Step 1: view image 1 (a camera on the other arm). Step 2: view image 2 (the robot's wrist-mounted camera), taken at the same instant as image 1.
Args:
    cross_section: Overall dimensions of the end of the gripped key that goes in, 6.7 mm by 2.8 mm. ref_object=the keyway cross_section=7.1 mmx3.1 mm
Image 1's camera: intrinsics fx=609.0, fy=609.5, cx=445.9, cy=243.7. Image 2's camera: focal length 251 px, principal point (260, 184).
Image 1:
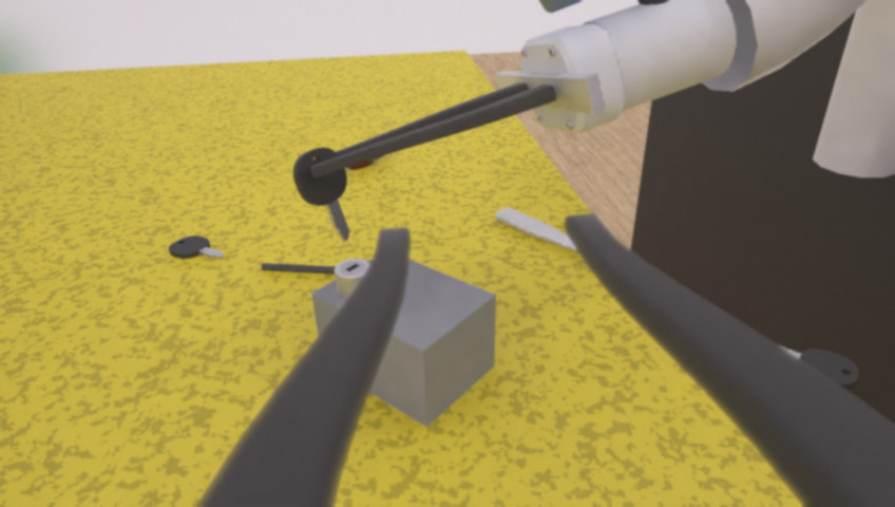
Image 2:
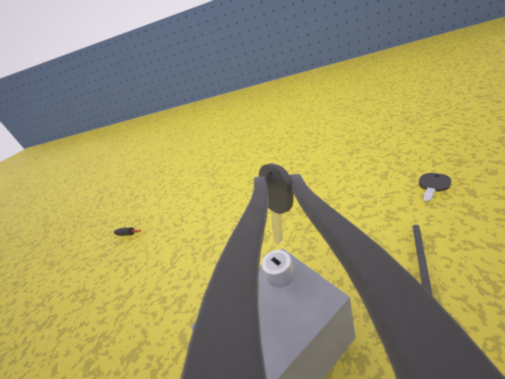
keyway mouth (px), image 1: (352, 267)
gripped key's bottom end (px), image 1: (345, 240)
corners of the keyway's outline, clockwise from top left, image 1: (344, 269), (355, 263), (360, 265), (349, 271)
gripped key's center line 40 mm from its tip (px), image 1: (314, 160)
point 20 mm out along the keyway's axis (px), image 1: (348, 230)
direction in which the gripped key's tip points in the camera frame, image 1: [0.29, 0.90, 0.34]
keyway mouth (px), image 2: (275, 261)
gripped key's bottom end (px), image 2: (277, 242)
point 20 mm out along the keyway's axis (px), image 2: (267, 237)
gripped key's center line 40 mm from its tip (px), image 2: (274, 173)
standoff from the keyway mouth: 13.0 mm
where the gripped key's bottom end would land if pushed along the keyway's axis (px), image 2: (282, 257)
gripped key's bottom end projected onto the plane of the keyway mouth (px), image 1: (348, 263)

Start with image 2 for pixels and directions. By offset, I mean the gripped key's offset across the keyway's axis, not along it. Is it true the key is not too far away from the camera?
No

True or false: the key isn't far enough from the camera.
False

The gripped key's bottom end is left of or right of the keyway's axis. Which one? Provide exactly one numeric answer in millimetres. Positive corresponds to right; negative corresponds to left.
4.5

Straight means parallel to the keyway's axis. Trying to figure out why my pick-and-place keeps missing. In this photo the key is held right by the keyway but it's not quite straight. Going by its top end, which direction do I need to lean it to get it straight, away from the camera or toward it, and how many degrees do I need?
Toward the camera, 11°

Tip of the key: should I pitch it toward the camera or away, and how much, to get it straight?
Away, 11°

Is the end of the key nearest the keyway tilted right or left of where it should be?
left

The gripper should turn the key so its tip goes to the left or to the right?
So the tip goes to the right.

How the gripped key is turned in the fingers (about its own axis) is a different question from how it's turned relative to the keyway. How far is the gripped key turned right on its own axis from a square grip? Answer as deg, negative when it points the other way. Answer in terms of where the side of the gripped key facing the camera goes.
32

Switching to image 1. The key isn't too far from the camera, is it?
Yes, it is.

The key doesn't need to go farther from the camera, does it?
No, it doesn't.

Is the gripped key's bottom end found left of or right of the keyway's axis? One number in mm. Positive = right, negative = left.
-1.9

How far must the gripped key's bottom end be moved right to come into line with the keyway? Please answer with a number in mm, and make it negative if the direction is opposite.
1.9

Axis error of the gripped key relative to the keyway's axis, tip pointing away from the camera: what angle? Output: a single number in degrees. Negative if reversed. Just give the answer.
-11

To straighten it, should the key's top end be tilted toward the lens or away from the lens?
Toward the lens, 11 degrees.

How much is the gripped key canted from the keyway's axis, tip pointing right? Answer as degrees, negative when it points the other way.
13

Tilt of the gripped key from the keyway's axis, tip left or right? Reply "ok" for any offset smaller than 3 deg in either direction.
right
